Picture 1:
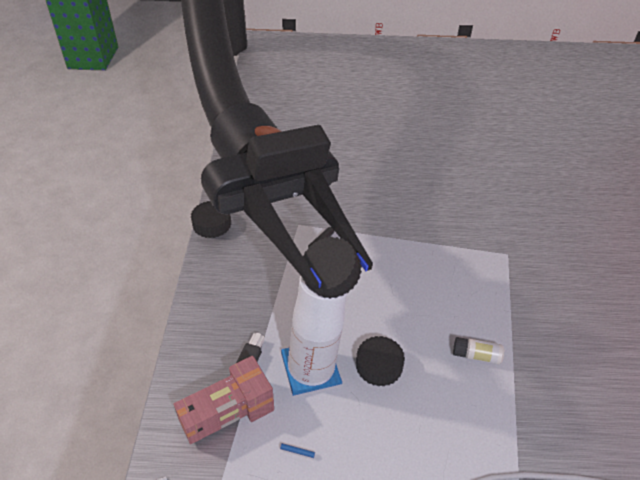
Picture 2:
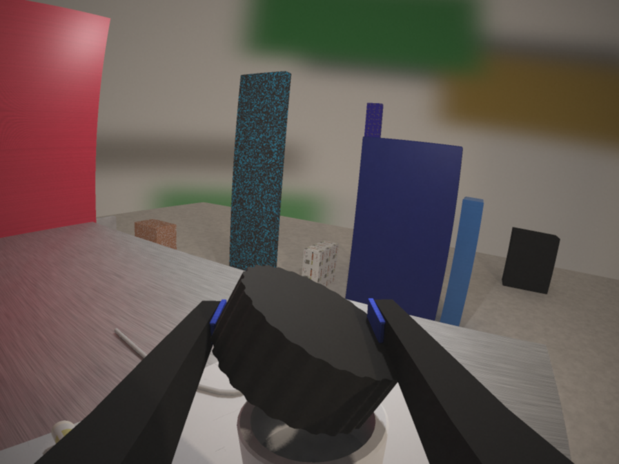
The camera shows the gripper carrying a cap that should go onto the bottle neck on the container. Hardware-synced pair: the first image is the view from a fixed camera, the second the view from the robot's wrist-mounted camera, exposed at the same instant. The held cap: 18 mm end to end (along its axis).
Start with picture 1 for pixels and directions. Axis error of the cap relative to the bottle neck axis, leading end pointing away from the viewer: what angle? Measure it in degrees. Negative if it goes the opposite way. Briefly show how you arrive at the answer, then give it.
Leading end at (334, 272)
10 mm back along its center line: (330, 267)
If it were straight, that would be at (335, 264)
The difference has a component of 2.5 px toward the viewer
At about 0.88 px/mm, that's 2.5 / 0.88 = 2.8 mm
Its rear end leans asin(2.8 / 10) = 16° that way, so its leading end points away from the viewer
Answer: 16
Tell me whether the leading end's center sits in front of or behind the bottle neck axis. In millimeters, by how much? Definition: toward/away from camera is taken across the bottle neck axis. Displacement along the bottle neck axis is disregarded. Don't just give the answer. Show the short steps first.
Picture 1: leading end at (334, 272), bottle neck at (324, 280)
Picture 2: leading end at (293, 368), bottle neck at (313, 417)
Let g be the gap along the axis, d the offset away from picture 1's camera, and s the offset to the right in picture 1
s ≈ 7.4 mm
In picture 1 it looks 7.6 mm out along the axis: 0.67 g + 0.74 d - 0.01 s = 7.6
In picture 2 it looks 13.5 mm out along the axis: 0.74 g - 0.56 d + 0.36 s = 13.5
Solving: g = 13.3 mm, d = -1.7 mm
Answer: in front, 1.7 mm
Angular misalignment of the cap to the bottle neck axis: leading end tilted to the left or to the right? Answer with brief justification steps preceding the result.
Leading end at (334, 272)
10 mm back along its center line: (330, 267)
If it were straight, that would be at (335, 264)
The difference has a component of 4.8 px to the left
At about 1.21 px/mm, that's 4.8 / 1.21 = 4.0 mm
Its rear end leans asin(4.0 / 10) = 24° that way, so its leading end points to the right
Answer: right
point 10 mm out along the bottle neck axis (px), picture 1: (325, 272)
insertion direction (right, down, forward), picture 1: [-0.10, 0.71, 0.70]
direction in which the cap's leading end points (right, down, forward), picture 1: [0.35, 0.48, 0.80]
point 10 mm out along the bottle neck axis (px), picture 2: (313, 389)
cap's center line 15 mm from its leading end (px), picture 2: (321, 326)
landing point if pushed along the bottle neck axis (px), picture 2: (294, 404)
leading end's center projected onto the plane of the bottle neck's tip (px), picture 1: (332, 282)
